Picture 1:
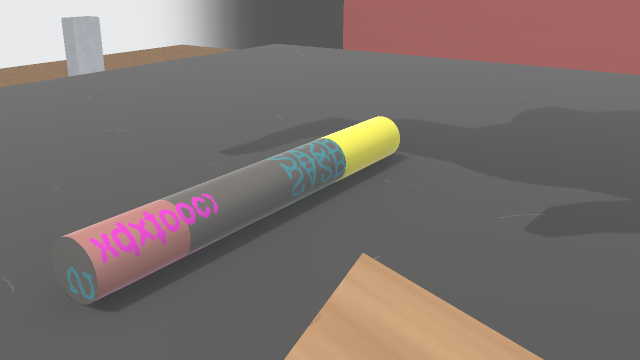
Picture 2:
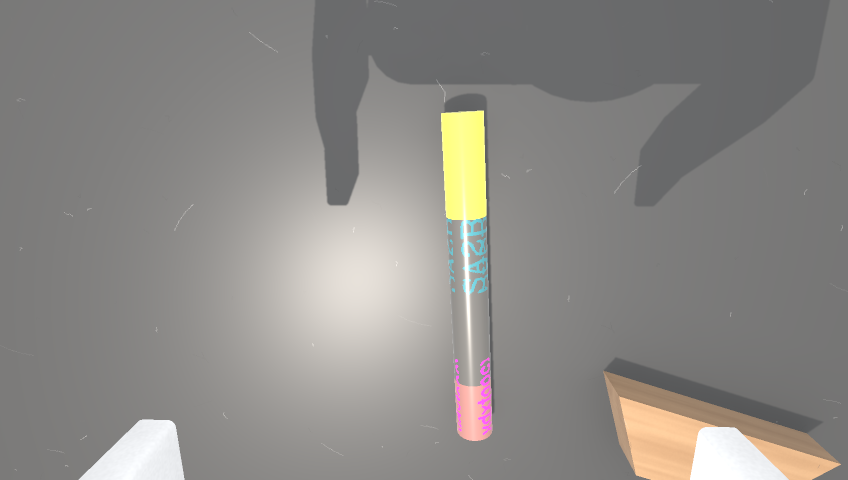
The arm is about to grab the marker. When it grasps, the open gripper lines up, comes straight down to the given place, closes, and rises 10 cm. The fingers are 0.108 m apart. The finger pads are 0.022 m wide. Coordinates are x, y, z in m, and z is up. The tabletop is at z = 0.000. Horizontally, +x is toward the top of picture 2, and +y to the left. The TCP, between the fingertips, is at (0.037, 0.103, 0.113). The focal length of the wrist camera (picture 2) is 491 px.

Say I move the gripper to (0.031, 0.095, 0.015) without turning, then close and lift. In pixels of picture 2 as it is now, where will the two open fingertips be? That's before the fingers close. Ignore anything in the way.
(321, 307) and (587, 309)

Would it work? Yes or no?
No
